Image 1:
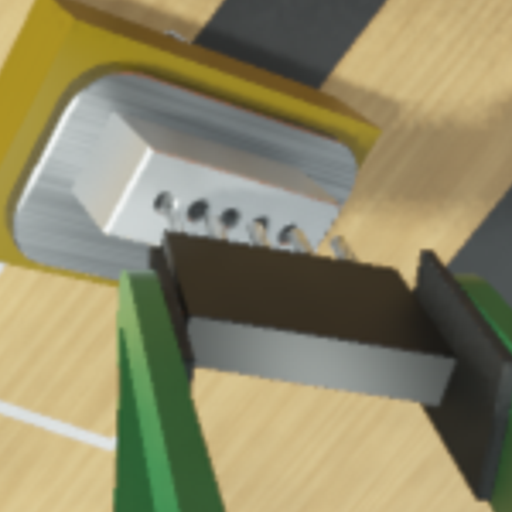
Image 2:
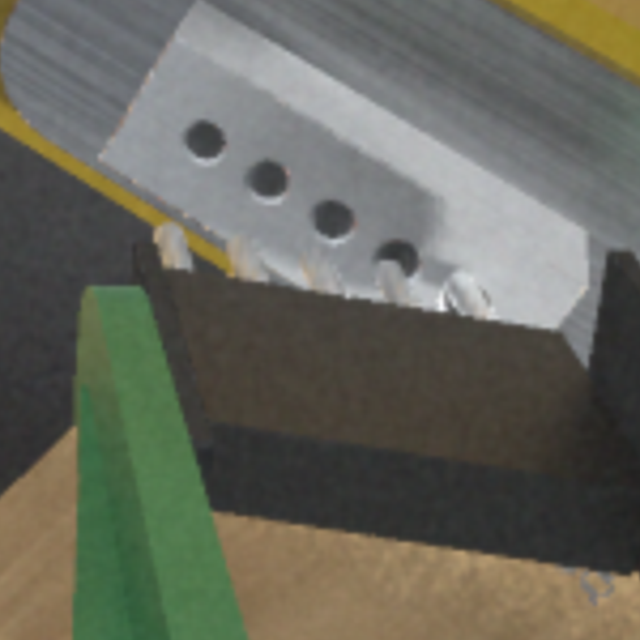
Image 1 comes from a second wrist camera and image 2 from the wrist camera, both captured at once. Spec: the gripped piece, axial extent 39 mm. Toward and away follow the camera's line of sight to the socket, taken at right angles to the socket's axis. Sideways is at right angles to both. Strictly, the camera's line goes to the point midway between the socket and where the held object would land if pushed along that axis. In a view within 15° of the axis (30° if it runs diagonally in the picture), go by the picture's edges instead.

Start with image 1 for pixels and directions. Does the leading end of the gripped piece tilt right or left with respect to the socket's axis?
right
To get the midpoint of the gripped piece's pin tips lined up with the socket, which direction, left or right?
left
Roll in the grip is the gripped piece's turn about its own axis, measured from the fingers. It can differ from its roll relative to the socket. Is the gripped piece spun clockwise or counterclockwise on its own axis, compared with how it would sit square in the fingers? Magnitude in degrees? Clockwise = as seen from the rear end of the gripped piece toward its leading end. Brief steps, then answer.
Across its leading end, its midline runs from (162, 213) to (345, 244)
Square in the fingers, that would run from (159, 227) to (348, 230)
So it's rolled about 10° clockwise
Answer: clockwise, 10 degrees
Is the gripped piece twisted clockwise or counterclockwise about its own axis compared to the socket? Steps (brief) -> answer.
Across its leading end, its midline runs from (162, 213) to (345, 244)
Matched to the socket, that would run from (171, 191) to (335, 265)
So it's rolled about 15° counterclockwise
Answer: counterclockwise
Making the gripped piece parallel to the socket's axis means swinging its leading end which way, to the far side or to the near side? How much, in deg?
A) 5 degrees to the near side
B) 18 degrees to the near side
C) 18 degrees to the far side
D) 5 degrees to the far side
B
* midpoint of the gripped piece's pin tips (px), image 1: (254, 228)
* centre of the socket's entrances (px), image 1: (229, 219)
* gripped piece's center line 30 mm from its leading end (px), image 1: (299, 325)
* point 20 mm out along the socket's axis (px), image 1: (291, 282)
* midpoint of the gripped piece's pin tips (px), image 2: (314, 260)
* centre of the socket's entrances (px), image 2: (332, 221)
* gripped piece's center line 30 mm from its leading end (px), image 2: (391, 435)
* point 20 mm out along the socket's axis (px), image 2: (309, 299)
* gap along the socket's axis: 6.5 mm
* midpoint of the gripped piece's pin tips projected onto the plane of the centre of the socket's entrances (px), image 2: (321, 236)
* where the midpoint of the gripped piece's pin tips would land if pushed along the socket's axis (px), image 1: (235, 209)
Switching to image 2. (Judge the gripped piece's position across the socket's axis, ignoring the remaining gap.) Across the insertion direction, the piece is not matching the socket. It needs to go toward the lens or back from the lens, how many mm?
Toward the lens, 2.1 mm.
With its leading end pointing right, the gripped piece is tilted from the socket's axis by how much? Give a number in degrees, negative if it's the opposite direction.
-21
